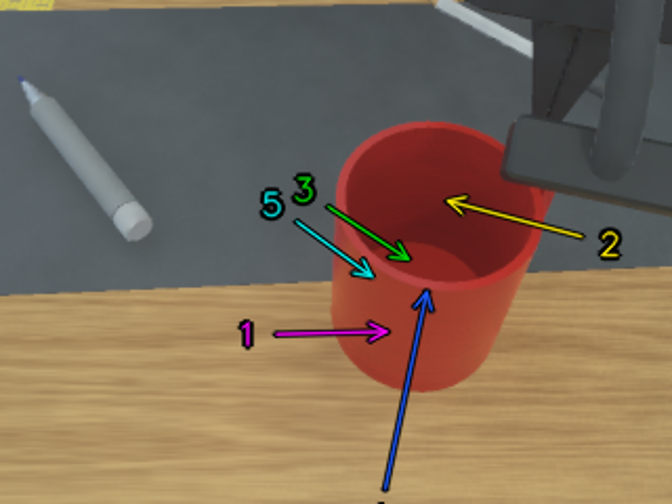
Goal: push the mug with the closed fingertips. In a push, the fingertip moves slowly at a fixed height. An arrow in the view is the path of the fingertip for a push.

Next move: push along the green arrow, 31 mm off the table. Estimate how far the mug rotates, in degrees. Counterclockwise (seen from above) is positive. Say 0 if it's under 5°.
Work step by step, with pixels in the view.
The push goes from [328, 206] to [408, 259].
In the view, it goes mostly right.
The center of mass is at [434, 262]. Projected to the push's height, it's at [431, 273].
The push's line passes through the center of mass.
Pushing right, through the center of mass, slides it with almost no turn.
Answer: 0
